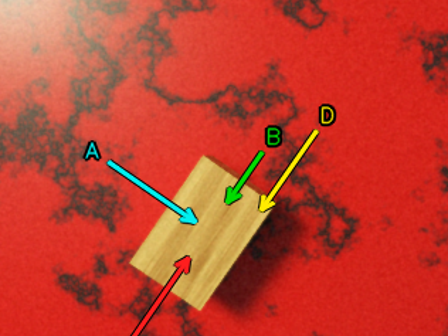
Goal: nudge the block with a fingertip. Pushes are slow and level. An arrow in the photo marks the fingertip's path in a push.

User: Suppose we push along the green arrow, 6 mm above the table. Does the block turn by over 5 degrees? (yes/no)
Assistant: no
